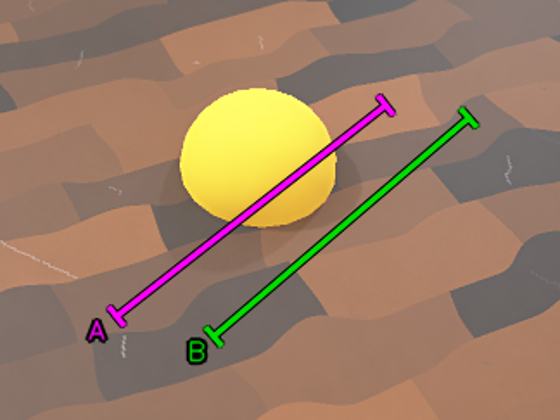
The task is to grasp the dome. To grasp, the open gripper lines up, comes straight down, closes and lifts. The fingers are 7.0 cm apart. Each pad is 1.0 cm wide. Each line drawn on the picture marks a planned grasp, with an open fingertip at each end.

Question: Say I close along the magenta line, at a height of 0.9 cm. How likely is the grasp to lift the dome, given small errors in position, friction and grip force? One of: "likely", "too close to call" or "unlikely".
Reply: unlikely
